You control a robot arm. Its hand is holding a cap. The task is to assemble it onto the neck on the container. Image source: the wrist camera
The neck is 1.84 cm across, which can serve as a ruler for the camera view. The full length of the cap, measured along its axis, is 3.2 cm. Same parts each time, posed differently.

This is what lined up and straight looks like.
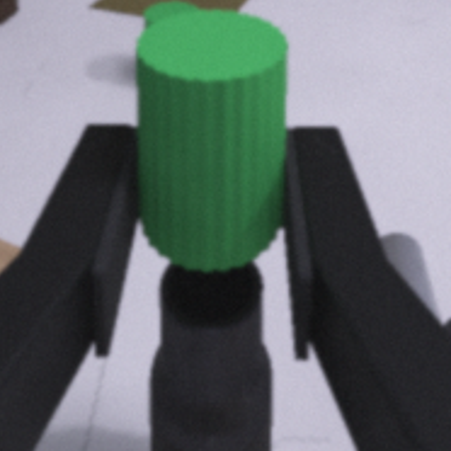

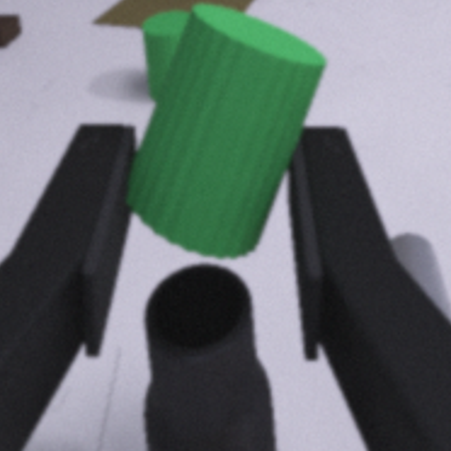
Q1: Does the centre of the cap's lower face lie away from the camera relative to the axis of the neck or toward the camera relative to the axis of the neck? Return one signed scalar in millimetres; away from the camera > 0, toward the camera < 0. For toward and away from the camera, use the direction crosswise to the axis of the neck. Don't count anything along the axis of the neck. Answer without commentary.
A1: 3

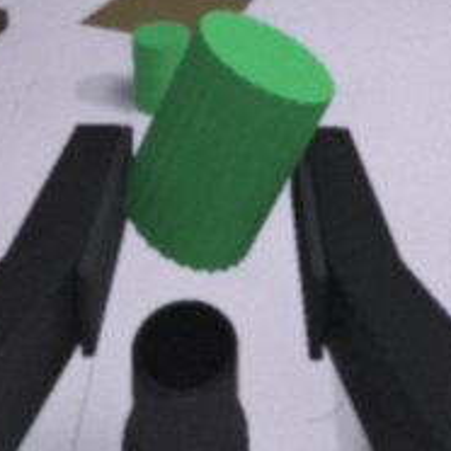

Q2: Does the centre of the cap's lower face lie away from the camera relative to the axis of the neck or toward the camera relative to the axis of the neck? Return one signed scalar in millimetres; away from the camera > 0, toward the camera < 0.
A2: 5

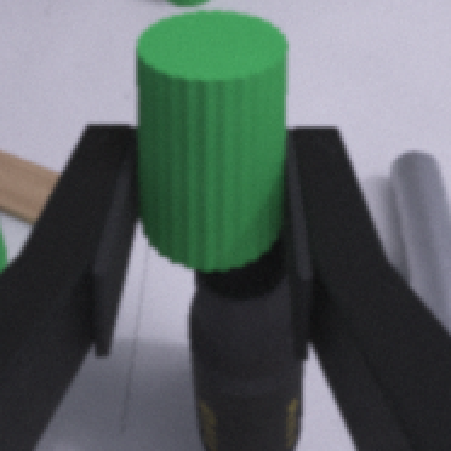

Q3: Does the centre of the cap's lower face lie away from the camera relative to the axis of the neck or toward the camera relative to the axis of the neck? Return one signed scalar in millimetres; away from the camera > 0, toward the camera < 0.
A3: -1
